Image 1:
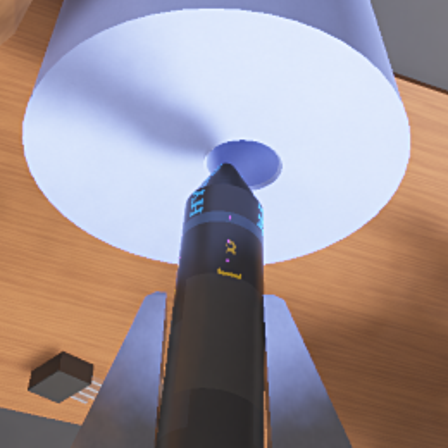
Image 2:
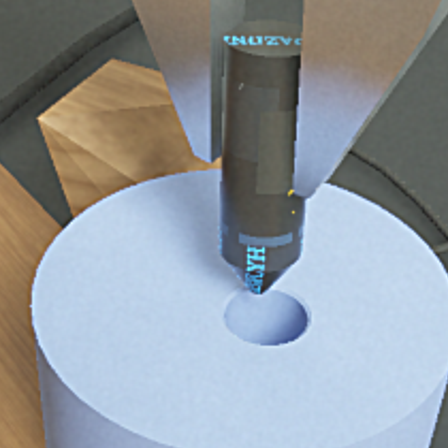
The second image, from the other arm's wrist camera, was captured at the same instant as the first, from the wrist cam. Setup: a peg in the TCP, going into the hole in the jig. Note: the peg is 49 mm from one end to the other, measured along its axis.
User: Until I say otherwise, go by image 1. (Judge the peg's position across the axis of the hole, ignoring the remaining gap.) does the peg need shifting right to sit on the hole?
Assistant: yes
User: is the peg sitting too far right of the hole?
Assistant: no
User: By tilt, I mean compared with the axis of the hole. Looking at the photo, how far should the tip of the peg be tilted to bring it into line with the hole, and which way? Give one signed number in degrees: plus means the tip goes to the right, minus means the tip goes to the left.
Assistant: -3°
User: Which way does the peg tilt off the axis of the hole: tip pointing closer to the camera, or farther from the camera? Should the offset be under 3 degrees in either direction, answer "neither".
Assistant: farther
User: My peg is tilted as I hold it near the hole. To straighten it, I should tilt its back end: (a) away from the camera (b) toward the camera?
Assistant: a
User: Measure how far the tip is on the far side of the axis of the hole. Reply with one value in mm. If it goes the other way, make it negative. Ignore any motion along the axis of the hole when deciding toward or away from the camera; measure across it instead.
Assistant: -3
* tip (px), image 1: [226, 169]
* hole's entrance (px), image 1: [242, 166]
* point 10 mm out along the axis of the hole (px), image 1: [244, 215]
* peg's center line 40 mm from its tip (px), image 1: [211, 426]
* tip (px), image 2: [257, 288]
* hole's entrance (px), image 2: [266, 313]
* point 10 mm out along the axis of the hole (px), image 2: [270, 271]
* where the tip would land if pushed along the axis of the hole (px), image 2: [257, 298]
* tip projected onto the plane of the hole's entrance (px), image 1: [226, 157]
